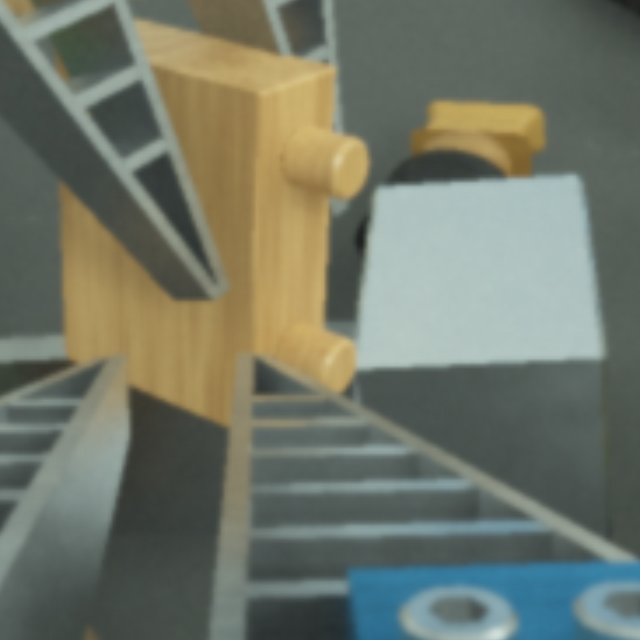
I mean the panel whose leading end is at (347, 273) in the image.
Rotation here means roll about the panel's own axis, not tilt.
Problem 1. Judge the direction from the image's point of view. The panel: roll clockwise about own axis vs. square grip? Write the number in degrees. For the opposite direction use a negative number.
+13
